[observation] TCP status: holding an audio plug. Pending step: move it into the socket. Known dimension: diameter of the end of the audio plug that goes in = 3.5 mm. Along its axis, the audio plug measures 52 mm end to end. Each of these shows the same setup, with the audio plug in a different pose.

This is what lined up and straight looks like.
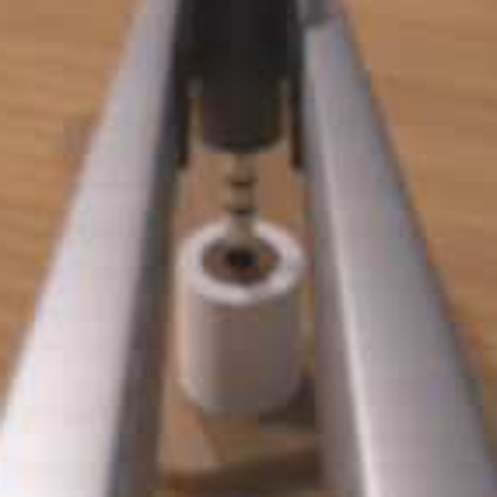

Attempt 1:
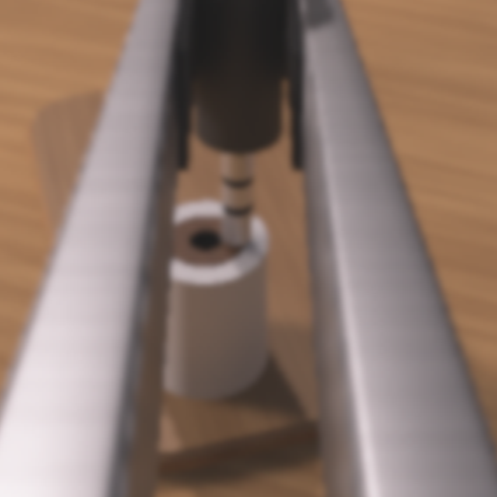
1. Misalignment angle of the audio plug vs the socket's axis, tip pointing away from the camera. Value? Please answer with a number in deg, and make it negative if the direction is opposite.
0

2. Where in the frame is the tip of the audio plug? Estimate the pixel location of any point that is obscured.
(236, 239)

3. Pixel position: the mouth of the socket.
(205, 240)

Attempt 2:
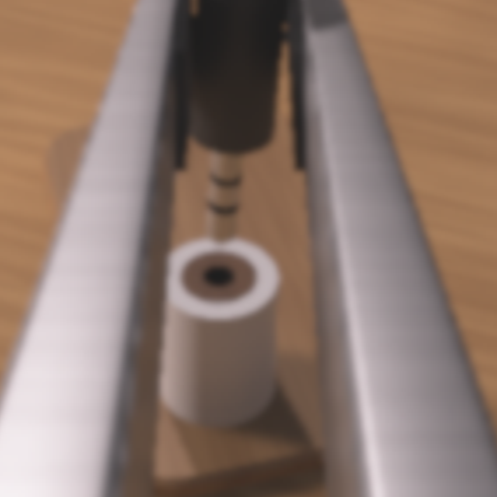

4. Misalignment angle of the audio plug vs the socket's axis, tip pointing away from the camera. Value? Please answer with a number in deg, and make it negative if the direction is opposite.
1

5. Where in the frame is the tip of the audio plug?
(220, 237)

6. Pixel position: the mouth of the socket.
(218, 276)

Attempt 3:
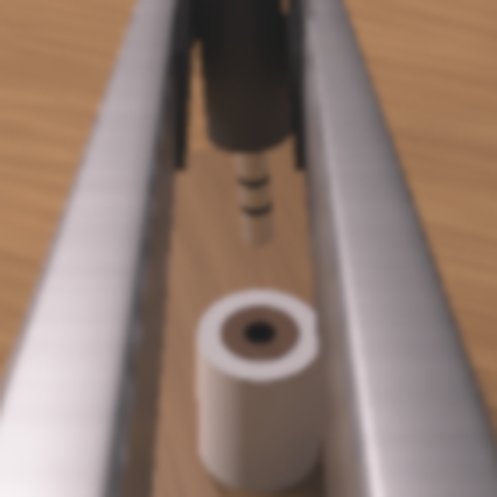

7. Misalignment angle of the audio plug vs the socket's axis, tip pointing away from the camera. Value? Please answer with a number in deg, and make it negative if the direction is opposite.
0

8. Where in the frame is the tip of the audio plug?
(259, 239)

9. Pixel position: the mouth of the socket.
(260, 333)

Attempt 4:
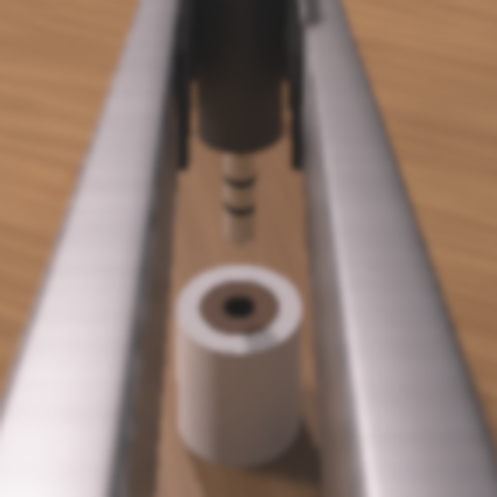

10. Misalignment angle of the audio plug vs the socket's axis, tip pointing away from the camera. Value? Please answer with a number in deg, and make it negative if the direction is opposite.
0

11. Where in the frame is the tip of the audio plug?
(240, 239)

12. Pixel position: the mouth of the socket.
(239, 307)

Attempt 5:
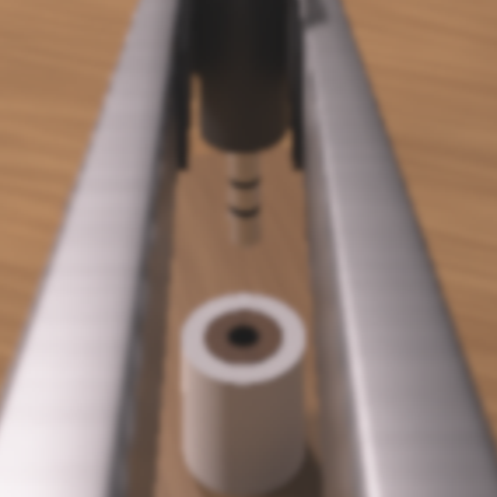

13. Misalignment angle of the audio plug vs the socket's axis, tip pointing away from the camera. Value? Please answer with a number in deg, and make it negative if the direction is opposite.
-1

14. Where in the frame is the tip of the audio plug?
(246, 241)

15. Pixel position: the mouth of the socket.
(243, 336)

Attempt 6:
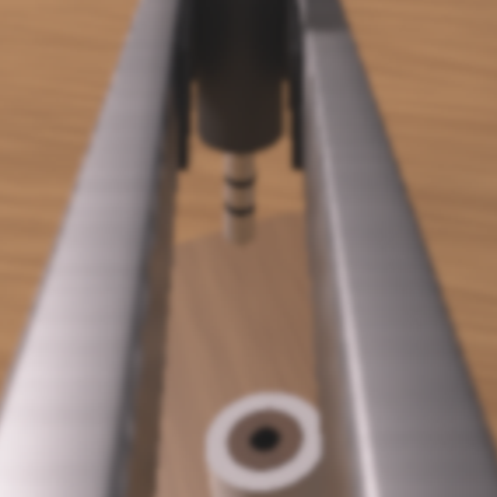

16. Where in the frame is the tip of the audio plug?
(240, 239)

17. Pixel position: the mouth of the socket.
(265, 439)

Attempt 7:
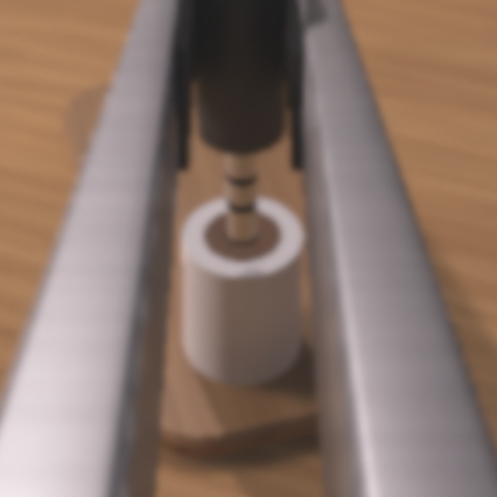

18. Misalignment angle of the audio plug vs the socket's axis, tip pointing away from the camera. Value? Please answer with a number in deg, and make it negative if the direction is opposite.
0

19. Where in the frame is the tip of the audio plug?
(242, 235)

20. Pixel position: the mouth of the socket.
(242, 234)
